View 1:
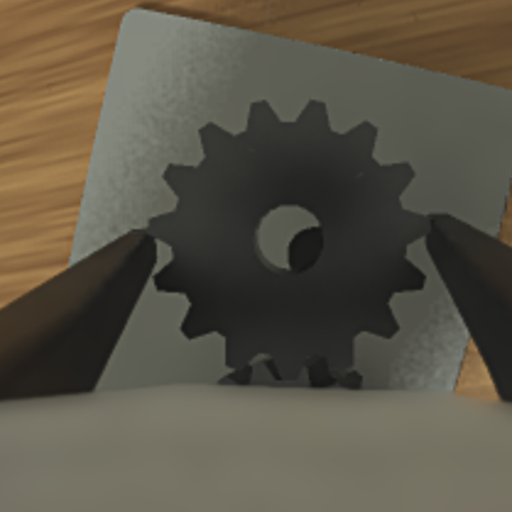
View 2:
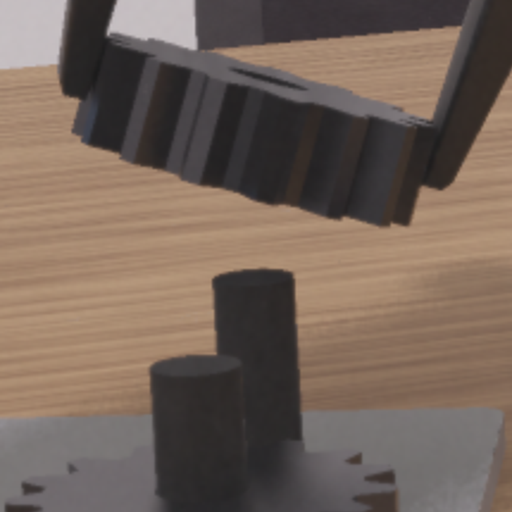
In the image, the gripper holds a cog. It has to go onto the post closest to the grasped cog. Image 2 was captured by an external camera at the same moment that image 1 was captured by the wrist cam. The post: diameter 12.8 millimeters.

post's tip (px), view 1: (314, 255)
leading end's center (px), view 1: (290, 237)
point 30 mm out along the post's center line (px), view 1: (266, 268)
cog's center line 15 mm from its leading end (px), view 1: (289, 240)
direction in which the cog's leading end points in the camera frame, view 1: [0.04, -0.01, 1.00]
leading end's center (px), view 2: (241, 177)
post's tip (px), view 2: (253, 277)
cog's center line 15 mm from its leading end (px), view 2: (266, 85)
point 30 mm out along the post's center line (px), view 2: (242, 85)
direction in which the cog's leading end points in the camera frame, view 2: [-0.27, 0.96, 0.08]
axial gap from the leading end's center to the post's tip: 15 mm
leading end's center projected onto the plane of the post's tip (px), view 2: (246, 270)
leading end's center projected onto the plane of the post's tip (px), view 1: (312, 232)
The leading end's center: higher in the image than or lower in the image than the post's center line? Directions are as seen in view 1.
higher
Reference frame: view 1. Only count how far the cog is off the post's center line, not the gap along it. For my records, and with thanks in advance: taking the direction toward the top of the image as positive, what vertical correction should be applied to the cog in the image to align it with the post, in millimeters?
-5 mm
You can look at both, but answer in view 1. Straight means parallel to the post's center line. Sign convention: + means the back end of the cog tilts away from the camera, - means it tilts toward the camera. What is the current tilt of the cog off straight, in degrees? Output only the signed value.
-19
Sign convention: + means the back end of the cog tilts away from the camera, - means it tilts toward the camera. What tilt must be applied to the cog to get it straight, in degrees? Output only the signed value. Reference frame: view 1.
+19
